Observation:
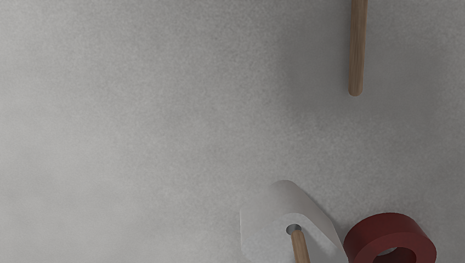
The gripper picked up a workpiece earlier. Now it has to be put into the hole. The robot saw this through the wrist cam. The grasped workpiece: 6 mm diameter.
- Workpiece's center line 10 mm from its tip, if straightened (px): (301, 248)

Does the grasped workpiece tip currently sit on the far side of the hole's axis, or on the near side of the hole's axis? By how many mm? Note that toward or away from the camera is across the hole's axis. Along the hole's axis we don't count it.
Near side, 1.3 mm

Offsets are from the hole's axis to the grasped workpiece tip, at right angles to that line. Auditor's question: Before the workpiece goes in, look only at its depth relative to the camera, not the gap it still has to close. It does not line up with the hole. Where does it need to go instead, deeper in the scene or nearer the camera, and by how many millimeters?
Deeper in the scene, 1.3 mm

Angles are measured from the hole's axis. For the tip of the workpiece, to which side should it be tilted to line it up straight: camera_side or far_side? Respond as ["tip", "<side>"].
["tip", "far_side"]

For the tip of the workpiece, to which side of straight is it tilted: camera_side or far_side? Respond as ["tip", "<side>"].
["tip", "camera_side"]

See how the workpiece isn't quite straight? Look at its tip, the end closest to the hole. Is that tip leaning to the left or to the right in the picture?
Right

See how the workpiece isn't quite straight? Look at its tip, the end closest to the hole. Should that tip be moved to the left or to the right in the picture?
Left
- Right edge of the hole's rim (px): (301, 228)
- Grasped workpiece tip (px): (296, 231)
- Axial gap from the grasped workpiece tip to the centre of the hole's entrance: 2.5 mm
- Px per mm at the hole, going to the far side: 1.6
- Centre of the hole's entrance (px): (293, 229)
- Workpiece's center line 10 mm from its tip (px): (300, 251)
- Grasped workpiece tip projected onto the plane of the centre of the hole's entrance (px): (295, 227)

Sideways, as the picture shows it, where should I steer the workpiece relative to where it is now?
Further left

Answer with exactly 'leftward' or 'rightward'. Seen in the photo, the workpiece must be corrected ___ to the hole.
leftward
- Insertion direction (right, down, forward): [0.00, -0.43, 0.90]
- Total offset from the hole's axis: 1.7 mm
